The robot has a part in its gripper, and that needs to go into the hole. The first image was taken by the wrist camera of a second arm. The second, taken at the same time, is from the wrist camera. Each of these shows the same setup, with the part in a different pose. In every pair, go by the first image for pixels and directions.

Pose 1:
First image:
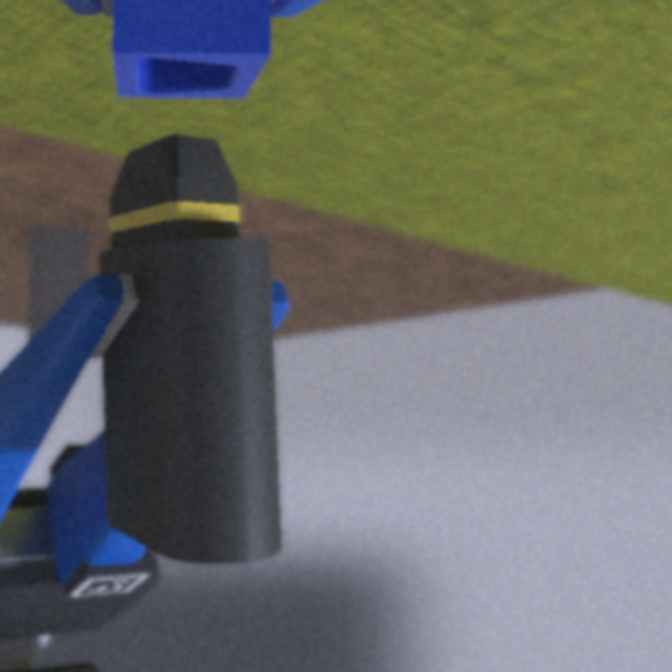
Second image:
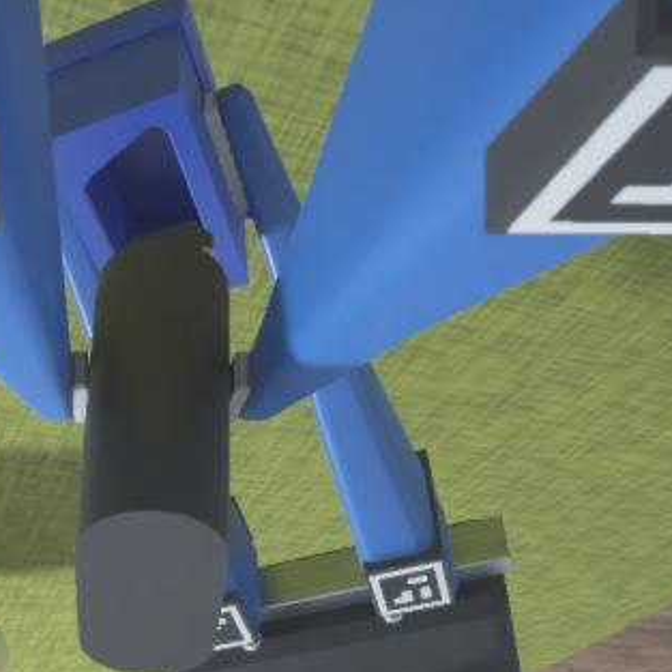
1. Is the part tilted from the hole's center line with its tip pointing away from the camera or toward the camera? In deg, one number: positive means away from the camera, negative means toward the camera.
2
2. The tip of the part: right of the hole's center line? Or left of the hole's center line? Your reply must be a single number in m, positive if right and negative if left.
-0.002
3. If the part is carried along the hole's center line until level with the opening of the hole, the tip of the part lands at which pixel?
(175, 75)

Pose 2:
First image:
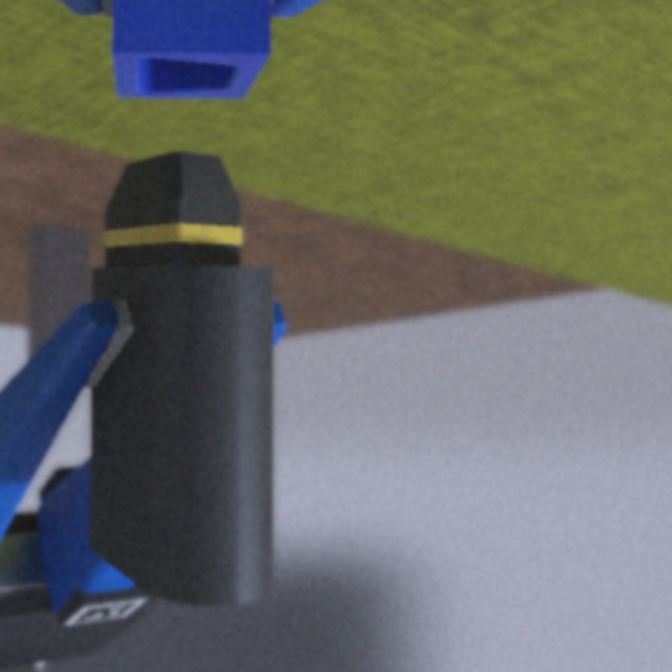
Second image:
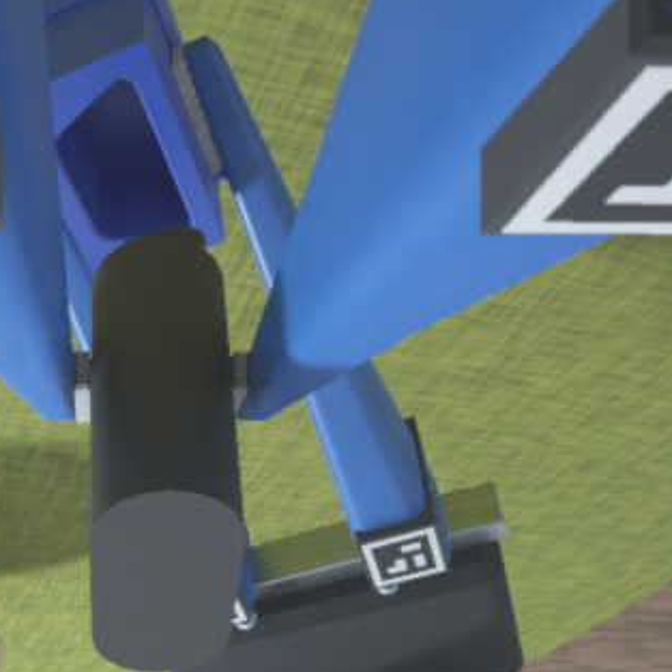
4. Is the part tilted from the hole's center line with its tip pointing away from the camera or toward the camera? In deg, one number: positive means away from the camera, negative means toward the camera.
0
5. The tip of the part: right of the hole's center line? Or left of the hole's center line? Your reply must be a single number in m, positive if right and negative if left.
-0.001
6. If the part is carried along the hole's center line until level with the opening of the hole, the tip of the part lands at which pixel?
(177, 66)
